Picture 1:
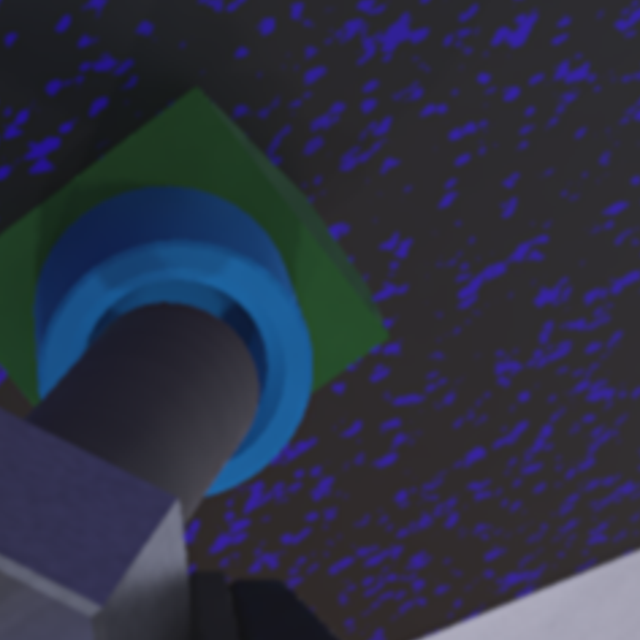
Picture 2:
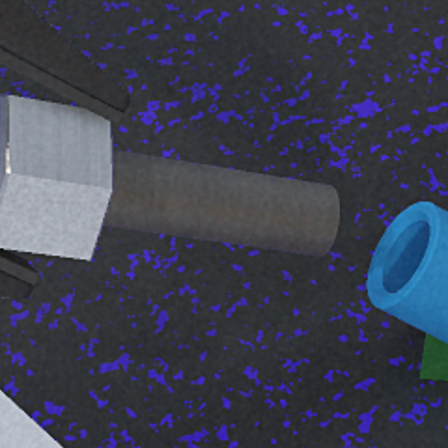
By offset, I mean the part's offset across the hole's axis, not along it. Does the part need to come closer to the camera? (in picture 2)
Yes.
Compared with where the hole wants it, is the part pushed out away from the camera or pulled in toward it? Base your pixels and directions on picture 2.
Pushed out
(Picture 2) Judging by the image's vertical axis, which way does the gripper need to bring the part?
Up
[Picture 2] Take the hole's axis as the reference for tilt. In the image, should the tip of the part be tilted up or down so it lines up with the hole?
down
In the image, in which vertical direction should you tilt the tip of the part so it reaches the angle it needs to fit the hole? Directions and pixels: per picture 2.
Down
